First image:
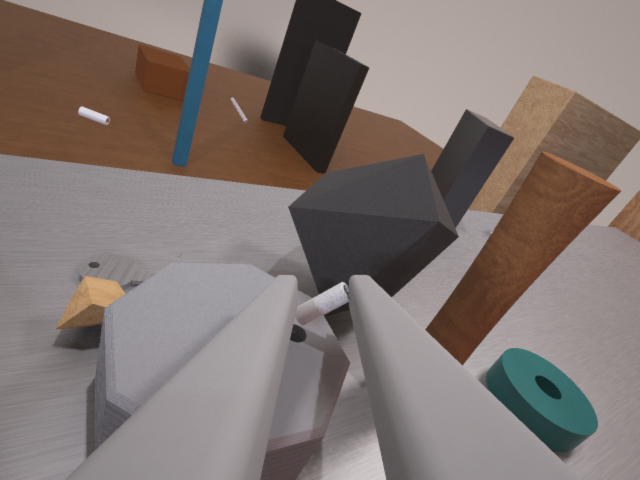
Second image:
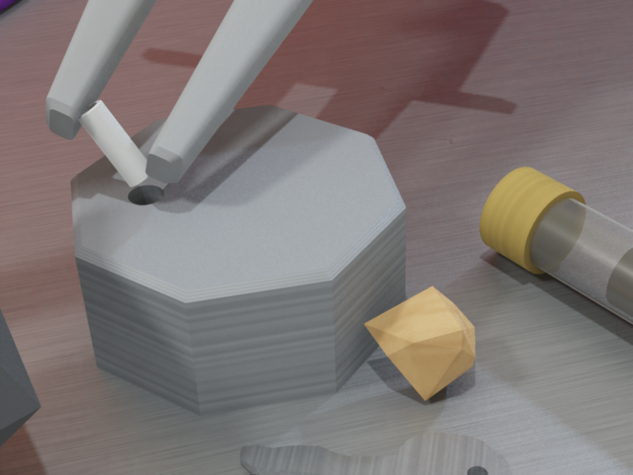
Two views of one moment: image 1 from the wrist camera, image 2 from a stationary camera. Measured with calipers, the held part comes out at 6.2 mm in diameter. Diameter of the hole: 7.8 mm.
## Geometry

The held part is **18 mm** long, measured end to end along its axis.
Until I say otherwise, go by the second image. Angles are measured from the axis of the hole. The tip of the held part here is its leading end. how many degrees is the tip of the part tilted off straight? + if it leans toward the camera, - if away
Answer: +17°

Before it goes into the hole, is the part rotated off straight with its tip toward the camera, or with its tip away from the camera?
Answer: It's rotated with its tip toward the camera.

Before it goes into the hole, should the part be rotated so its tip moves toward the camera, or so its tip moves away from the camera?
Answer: It should be rotated so its tip moves away from the camera.

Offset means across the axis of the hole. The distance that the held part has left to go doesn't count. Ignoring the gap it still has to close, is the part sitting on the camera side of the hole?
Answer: Yes

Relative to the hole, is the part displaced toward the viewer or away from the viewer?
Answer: Toward the viewer

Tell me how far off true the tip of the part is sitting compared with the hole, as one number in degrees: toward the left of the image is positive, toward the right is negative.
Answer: -28°

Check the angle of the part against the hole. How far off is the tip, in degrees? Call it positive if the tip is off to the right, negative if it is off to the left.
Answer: +28°
